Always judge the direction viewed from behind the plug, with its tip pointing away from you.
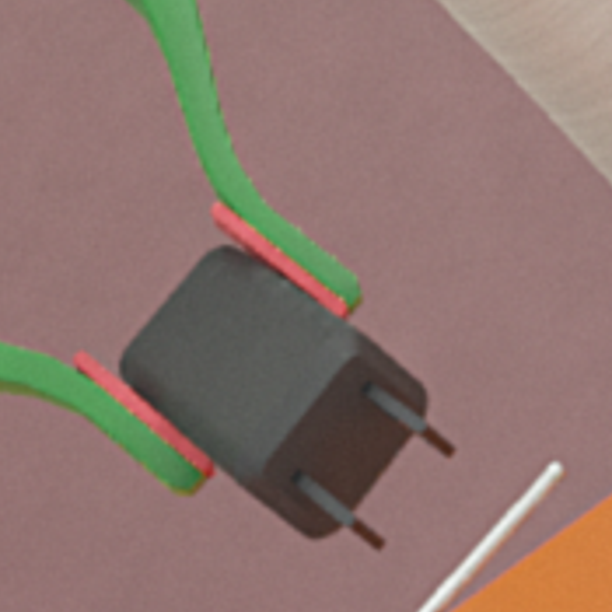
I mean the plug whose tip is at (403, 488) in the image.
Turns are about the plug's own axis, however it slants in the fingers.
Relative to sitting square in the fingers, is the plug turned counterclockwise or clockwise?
clockwise
